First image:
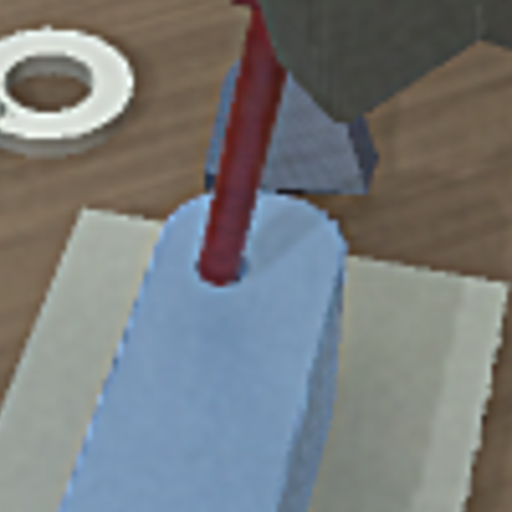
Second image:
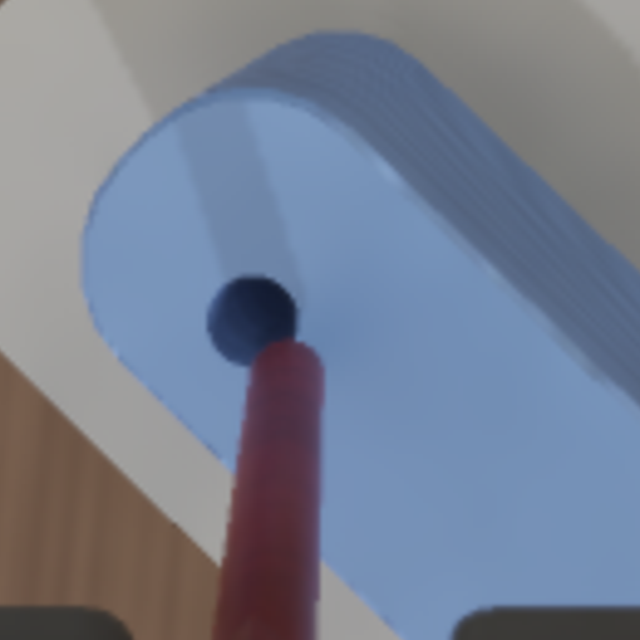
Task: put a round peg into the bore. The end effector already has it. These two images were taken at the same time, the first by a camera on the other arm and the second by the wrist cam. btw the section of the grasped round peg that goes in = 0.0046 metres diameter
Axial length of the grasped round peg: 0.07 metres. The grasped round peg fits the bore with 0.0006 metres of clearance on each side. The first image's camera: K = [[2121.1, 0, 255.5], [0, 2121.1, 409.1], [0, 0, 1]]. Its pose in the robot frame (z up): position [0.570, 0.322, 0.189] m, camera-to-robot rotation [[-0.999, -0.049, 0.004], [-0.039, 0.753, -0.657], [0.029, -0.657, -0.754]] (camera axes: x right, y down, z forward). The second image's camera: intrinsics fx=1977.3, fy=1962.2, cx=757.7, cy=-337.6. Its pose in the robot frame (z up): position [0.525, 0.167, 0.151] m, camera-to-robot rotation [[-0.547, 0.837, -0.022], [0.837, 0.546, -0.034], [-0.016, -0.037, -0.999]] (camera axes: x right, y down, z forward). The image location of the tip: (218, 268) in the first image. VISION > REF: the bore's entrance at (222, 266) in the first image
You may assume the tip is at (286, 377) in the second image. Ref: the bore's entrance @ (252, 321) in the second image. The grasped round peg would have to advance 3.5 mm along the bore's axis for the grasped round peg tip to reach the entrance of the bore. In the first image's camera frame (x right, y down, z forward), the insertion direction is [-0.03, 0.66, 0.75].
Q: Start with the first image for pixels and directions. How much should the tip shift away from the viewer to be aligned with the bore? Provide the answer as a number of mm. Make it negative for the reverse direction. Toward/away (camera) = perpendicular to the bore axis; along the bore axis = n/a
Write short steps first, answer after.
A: The first image: tip at (218, 268), bore at (222, 266)
The second image: tip at (286, 377), bore at (252, 321)
Let g be the gap along the axis, d the offset away from the first image's camera, and s the offset to the right in the first image
s ≈ -0.4 mm
In the first image it looks -0.2 mm out along the axis: 0.71 g + 0.71 d = -0.2
In the second image it looks 3.9 mm across the axis (right is positive): -0.98 d - 0.19 s = 3.9
Solving: g = 3.6 mm, d = -3.9 mm
Answer: 3.9
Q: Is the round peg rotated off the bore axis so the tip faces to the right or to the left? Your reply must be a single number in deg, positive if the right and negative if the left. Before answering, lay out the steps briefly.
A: Tip at (218, 268)
30 mm back along its center line: (258, 92)
If it were straight, that would be at (223, 46)
The difference has a component of 35.7 px to the right
At about 10.56 px/mm, that's 35.7 / 10.56 = 3.4 mm
Its rear end leans asin(3.4 / 30) = 7° that way, so its tip points to the left
Answer: -7
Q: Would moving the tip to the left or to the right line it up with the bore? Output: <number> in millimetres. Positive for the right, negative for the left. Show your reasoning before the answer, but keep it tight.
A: Tip at (218, 268), bore at (222, 266)
Gap along the axis ≈ 3.5 mm
Pushed straight in, it lands at (217, 292)
Its miss has a component of 3.9 px to the left
Scale that way ≈ 9.27 px/mm
Offset = 3.9 / 9.27 = 0.4 mm
Answer: 0.4
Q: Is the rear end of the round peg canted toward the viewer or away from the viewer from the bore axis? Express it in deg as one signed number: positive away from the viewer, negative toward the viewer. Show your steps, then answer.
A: Tip at (218, 268)
30 mm back along its center line: (258, 92)
If it were straight, that would be at (223, 46)
The difference has a component of 39.4 px toward the viewer
At about 6.85 px/mm, that's 39.4 / 6.85 = 5.8 mm
Its rear end leans asin(5.8 / 30) = 11° that way, so its tip points away from the viewer
Answer: -11
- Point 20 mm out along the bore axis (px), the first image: (225, 127)
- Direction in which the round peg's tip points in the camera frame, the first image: [-0.14, 0.49, 0.86]
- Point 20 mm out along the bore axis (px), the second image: (150, 432)
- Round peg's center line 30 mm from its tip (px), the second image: (269, 583)
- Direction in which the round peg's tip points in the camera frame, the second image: [-0.21, 0.03, 0.98]
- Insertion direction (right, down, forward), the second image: [0.02, 0.04, 1.00]
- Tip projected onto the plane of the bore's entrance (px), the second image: (300, 359)
